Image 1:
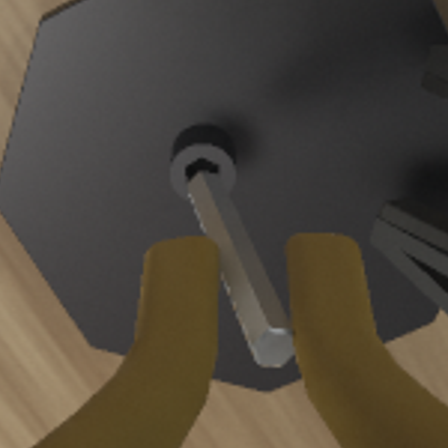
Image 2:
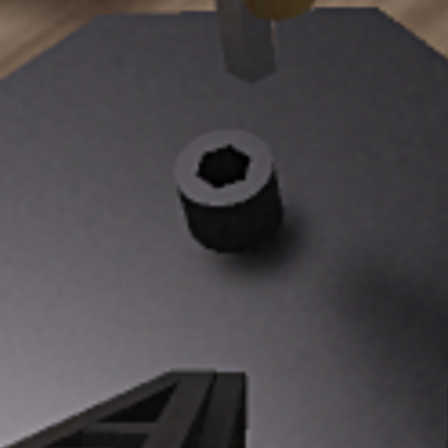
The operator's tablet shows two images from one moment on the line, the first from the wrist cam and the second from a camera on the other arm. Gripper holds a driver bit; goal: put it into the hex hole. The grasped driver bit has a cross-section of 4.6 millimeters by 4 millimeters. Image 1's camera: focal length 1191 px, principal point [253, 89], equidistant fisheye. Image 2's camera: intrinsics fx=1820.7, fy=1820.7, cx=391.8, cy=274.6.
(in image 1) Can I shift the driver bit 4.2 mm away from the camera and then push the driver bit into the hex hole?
Not yet. Swing the driver bit's tail end 11° left, pivoting on its tip. Roll it 9° clockwise, as seen from its tail end. Then make that move, and push it straight in.
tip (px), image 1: [205, 187]
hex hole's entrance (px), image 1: [202, 174]
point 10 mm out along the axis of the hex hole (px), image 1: [200, 211]
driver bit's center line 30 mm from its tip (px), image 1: [262, 319]
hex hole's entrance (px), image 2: [223, 166]
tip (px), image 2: [252, 61]
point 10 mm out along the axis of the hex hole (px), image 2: [204, 86]
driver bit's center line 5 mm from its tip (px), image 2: [247, 26]
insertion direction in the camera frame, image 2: [0.08, 0.60, 0.80]
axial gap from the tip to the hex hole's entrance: 11.9 mm
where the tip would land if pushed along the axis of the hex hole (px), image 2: [272, 159]
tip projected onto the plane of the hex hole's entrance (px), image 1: [207, 144]
